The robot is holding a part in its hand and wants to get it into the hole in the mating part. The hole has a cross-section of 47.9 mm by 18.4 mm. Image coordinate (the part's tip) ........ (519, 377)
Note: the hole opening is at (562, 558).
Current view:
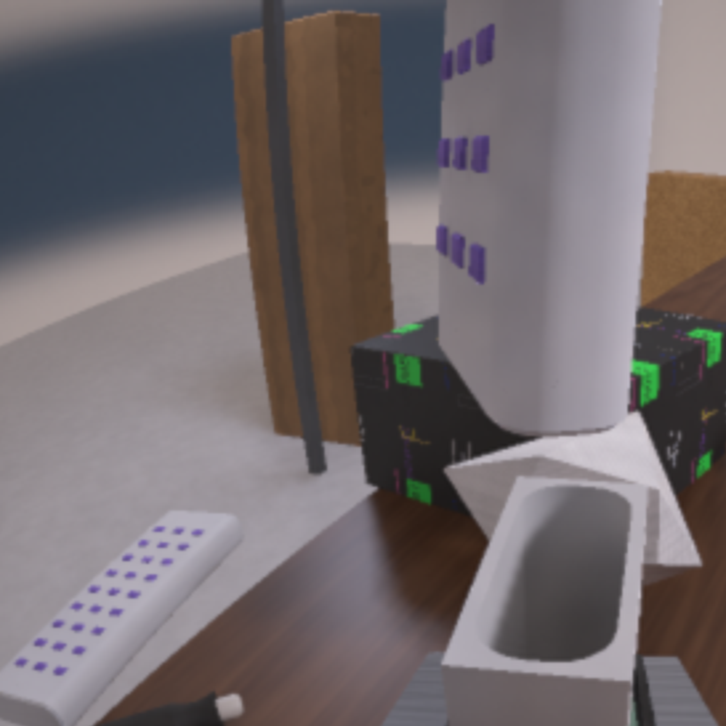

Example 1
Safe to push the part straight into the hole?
No. Swing the part's tail end 2 deg left, pivoting on its tip. Twist it 25 deg clockwise, as seen from its tail end. Shift the part 5.8 mm right. Then guide it straight in.

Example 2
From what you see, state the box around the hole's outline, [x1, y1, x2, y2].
[476, 485, 631, 661]

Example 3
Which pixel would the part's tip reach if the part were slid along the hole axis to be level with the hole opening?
(522, 557)
